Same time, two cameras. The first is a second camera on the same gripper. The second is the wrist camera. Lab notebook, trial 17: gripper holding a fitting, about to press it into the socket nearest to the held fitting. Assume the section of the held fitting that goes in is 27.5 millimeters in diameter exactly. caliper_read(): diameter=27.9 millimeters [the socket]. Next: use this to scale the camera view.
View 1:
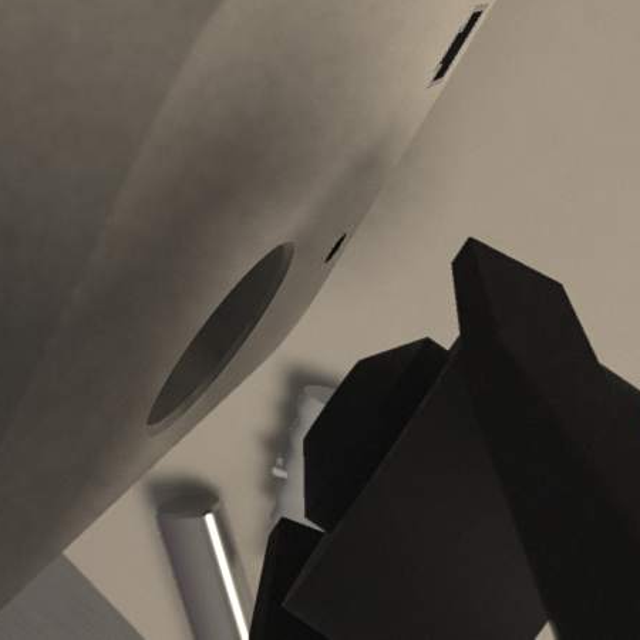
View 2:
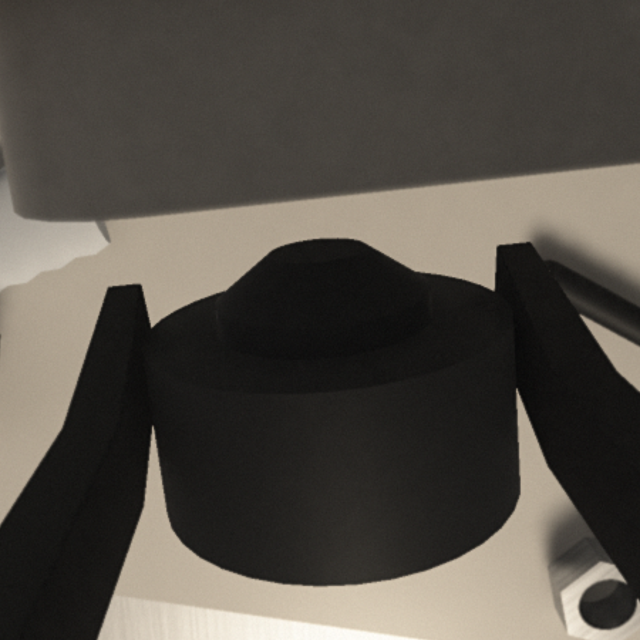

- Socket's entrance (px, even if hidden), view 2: (305, 127)
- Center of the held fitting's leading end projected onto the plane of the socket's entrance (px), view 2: (304, 125)
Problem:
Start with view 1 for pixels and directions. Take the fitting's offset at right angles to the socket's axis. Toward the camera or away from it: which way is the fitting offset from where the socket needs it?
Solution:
Away
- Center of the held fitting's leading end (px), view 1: (331, 399)
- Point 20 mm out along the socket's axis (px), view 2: (321, 287)
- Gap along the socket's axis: 15.7 mm
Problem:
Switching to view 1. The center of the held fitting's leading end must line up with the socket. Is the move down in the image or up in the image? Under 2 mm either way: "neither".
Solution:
neither
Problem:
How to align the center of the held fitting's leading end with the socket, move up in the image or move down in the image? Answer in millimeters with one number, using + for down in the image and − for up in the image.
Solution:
1.2
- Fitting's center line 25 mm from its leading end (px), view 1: (491, 509)
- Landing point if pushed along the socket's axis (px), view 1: (232, 331)
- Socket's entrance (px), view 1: (224, 337)
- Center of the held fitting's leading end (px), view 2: (317, 249)
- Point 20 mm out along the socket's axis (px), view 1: (353, 426)
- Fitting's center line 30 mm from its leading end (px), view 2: (338, 465)
